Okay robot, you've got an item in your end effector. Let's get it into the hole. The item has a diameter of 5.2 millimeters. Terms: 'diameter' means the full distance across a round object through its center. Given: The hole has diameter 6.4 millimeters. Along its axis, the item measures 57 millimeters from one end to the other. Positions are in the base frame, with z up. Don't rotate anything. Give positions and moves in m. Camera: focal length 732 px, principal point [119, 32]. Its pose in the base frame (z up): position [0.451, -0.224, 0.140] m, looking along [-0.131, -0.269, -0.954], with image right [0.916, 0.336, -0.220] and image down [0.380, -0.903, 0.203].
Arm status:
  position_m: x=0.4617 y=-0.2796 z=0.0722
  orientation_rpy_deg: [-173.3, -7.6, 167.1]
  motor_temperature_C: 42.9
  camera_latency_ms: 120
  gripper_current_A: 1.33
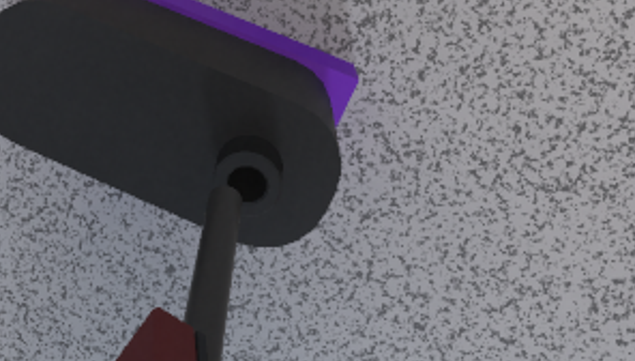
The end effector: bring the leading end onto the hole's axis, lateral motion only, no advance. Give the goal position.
x=0.4648 y=-0.2802 z=0.0722
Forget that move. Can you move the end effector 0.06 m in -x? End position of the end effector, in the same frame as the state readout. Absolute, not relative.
x=0.4017 y=-0.2796 z=0.0722
